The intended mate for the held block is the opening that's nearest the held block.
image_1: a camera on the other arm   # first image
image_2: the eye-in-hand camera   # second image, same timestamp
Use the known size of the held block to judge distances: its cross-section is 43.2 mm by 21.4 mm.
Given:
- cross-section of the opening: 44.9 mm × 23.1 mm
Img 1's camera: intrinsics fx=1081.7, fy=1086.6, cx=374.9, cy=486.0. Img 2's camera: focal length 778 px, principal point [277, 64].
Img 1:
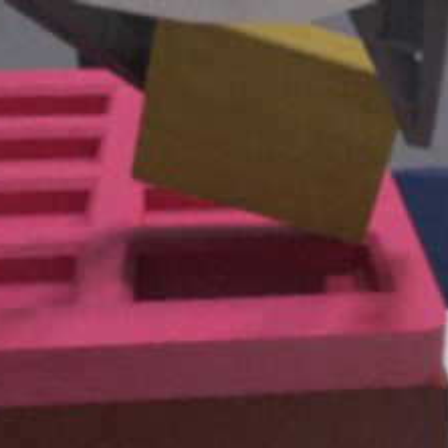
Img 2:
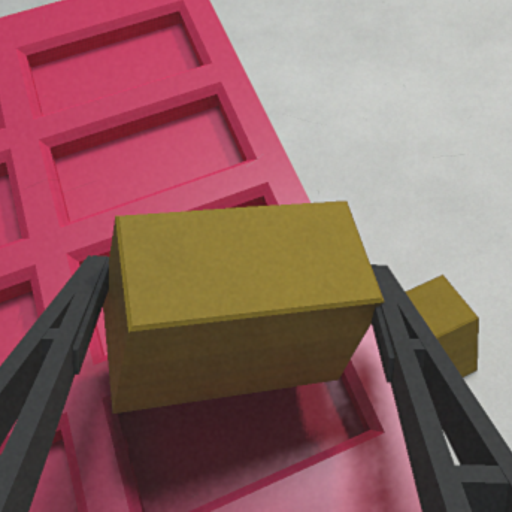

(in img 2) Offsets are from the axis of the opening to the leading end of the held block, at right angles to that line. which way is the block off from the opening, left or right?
left
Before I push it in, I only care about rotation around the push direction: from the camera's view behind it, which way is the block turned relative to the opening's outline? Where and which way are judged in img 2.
Clockwise
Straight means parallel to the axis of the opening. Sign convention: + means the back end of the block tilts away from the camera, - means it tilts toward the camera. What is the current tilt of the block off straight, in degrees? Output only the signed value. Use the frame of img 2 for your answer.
+3
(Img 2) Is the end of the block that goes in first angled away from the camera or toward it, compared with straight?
toward
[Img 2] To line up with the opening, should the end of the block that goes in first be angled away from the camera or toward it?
away
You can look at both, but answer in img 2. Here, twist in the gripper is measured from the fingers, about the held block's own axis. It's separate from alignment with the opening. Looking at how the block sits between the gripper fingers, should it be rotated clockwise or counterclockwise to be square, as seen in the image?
Clockwise
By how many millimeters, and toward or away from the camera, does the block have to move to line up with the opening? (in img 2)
11.2 mm toward the camera.
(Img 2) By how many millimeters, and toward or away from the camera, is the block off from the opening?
11.2 mm away from the camera.
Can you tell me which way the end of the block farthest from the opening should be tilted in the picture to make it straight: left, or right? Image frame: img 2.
Left
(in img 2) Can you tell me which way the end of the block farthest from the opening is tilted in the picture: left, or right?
Right
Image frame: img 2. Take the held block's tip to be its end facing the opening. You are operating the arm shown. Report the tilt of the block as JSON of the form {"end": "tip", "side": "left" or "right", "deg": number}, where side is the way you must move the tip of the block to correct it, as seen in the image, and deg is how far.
{"end": "tip", "side": "right", "deg": 15}
